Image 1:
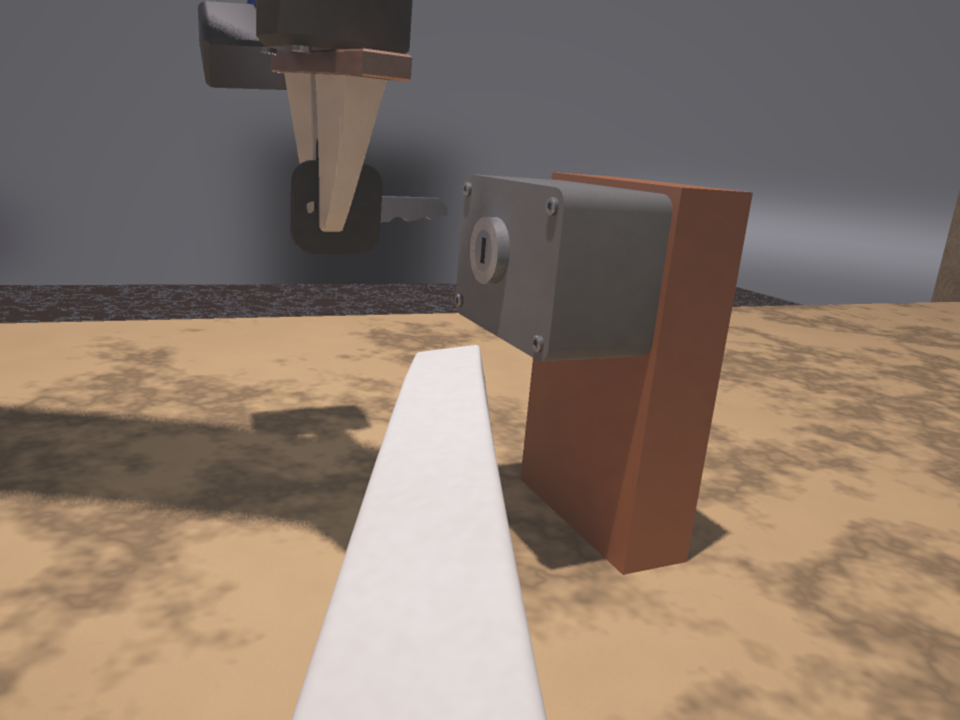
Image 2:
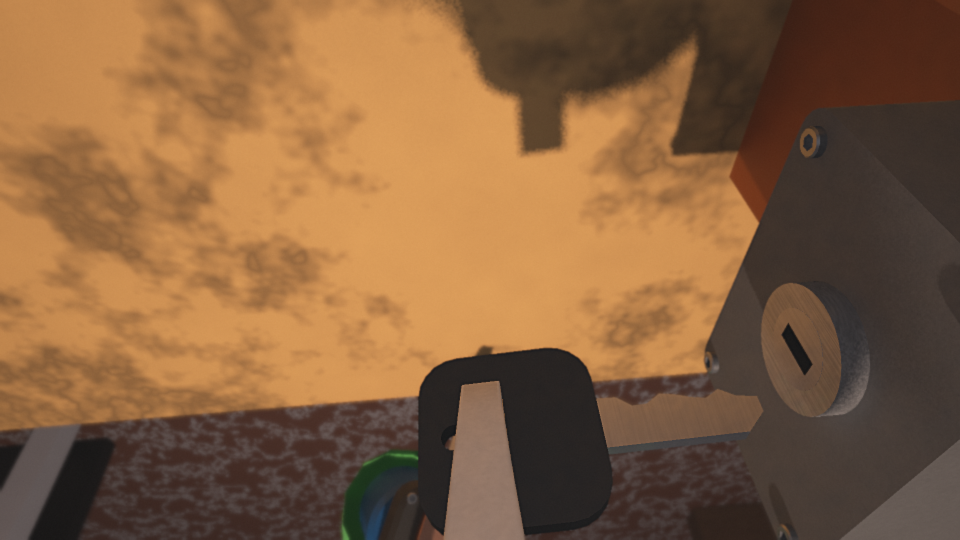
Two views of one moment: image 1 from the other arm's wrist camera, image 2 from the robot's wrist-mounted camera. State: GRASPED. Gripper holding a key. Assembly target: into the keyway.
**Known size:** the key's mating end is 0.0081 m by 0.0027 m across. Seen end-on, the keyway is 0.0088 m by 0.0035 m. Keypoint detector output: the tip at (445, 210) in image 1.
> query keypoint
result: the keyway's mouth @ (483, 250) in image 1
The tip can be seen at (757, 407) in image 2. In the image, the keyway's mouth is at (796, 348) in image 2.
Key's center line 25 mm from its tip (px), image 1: (375, 209)
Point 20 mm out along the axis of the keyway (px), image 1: (428, 249)
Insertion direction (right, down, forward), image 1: [0.91, -0.04, 0.41]
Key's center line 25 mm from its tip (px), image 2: (591, 426)
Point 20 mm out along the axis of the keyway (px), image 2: (681, 357)
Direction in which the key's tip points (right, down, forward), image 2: [0.99, -0.12, -0.03]
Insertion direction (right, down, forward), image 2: [1.00, -0.07, 0.04]
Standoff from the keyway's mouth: 13.3 mm
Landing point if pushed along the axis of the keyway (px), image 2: (843, 401)
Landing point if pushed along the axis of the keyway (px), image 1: (481, 212)

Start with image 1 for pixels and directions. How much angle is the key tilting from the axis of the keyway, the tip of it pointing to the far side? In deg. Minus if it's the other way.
+5

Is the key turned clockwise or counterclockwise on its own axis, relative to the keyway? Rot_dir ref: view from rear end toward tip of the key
Clockwise

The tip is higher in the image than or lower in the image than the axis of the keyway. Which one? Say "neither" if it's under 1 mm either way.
Higher

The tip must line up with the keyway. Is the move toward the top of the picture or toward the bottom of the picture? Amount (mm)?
12.8 mm down
